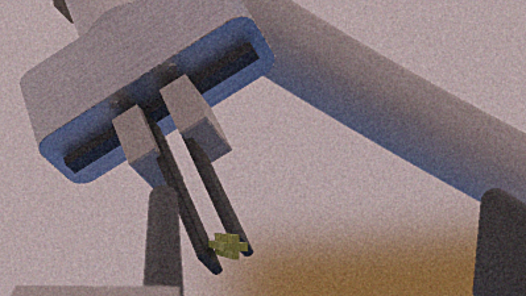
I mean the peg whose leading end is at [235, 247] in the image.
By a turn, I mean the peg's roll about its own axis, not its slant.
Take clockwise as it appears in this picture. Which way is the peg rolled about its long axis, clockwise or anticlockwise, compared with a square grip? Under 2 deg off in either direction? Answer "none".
clockwise

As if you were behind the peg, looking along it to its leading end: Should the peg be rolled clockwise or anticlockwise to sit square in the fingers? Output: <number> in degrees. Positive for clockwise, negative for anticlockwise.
31
